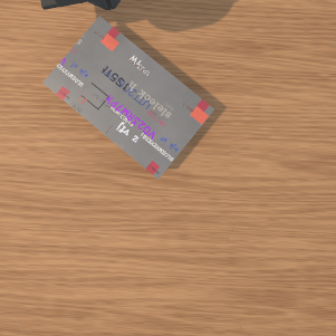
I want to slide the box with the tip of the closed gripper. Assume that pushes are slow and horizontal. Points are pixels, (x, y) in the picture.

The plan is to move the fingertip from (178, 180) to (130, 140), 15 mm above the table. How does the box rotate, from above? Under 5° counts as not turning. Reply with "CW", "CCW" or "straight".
CW
